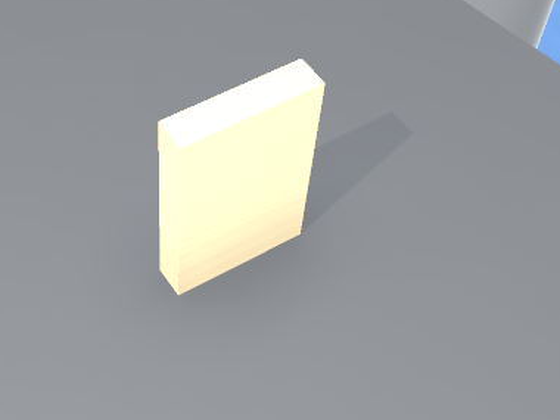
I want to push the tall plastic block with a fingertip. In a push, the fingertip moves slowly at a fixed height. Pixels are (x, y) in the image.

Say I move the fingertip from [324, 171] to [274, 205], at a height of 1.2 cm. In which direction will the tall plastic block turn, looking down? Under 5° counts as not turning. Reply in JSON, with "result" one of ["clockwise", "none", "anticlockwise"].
{"result": "none"}
